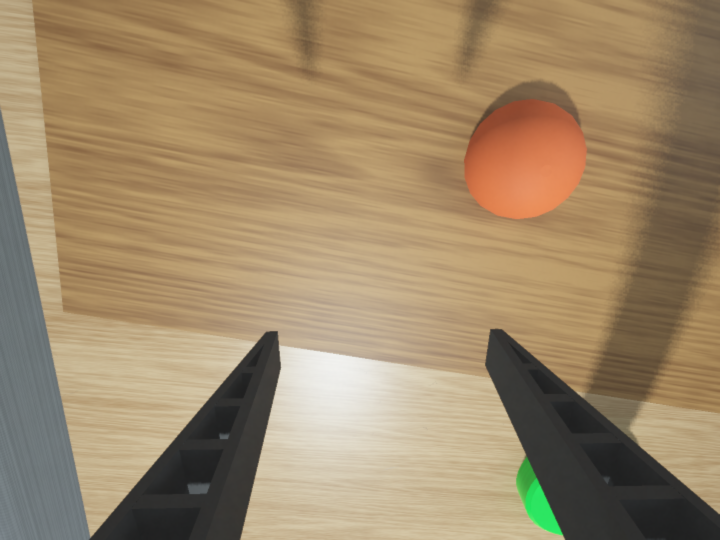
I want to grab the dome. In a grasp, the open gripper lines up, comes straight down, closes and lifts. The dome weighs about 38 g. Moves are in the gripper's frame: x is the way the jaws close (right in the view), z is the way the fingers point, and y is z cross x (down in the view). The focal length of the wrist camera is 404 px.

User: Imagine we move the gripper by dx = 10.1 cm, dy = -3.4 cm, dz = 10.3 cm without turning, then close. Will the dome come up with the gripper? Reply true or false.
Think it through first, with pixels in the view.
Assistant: Open fingertips: (497, 182) and (623, 181)
Their height above the table: 1.1 cm
Way in: a finger hits the dome at (510, 174).
Answer: false

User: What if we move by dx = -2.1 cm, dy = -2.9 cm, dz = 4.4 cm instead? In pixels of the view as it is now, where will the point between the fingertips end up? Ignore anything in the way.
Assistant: (324, 224)

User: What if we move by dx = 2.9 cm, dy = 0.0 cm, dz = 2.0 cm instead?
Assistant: (458, 316)

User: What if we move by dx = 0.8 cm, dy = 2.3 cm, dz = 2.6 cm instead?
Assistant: (398, 359)

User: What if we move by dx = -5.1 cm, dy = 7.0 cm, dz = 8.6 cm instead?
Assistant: (283, 366)
